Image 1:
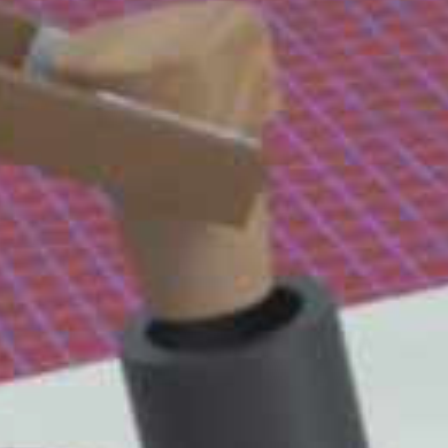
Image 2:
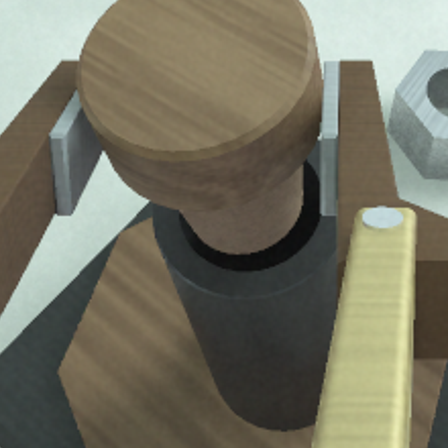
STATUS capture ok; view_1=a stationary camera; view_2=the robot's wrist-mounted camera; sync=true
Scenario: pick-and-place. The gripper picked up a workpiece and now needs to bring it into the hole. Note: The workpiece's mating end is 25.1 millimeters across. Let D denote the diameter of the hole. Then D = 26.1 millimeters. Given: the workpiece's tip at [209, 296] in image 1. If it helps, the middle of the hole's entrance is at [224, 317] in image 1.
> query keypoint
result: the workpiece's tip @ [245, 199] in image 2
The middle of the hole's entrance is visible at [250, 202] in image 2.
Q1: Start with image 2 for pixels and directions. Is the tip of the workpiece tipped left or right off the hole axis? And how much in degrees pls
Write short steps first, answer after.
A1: Tip at [245, 199]
30 mm back along its center line: [213, 106]
If it were straight, that would be at [223, 110]
The difference has a component of 9.0 px left
At about 6.53 px/mm, that's 9.0 / 6.53 = 1.4 mm
Its back end leans asin(1.4 / 30) = 3° that way, so its tip points right
Answer: 3° right

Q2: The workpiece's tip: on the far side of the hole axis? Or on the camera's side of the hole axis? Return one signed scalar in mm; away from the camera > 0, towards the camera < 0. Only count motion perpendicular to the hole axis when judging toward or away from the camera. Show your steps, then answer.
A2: Image 2: tip at [245, 199], hole at [250, 202]
Image 1: tip at [209, 296], hole at [224, 317]
Let g be the gap along the axis, d the offset away from image 2's camera, and s the offset to the right in image 2
s ≈ -0.8 mm
In image 2 it looks 0.7 mm out along the axis: 0.46 g + 0.89 d = 0.7
In image 1 it looks 3.8 mm out along the axis: 0.93 g + 0.16 d - 0.33 s = 3.8
Solving: g = 4.0 mm, d = -1.3 mm
Answer: -1.3

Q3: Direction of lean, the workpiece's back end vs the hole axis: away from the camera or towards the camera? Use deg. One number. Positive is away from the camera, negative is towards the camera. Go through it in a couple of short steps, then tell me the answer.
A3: If it were straight, the workpiece would be seen about 28° from end-on
It's seen about 30° from end-on
Its back end leans 30 - 28 = 2° away from the camera, so its tip points towards the camera
Answer: 2
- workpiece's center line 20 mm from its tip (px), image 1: [184, 179]
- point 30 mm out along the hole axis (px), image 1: [183, 145]
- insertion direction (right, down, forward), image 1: [0.26, 0.91, 0.32]
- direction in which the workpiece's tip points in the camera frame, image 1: [0.24, 0.93, 0.26]
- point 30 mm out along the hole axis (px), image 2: [230, 116]
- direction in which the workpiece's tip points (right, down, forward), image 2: [0.09, 0.65, 0.76]
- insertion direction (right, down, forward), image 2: [0.04, 0.63, 0.78]
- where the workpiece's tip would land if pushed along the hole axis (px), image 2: [247, 210]
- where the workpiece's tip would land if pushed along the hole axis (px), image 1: [214, 319]

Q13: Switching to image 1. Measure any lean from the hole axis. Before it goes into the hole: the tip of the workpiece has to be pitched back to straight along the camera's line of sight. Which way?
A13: Away from the lens

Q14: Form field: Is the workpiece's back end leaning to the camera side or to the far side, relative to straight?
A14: The back end leans 3° to the far side.

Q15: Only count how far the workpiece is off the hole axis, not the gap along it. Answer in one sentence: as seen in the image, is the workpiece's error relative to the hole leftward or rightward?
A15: Its error is leftward.

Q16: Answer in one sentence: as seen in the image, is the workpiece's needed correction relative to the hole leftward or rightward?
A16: Its needed correction is rightward.
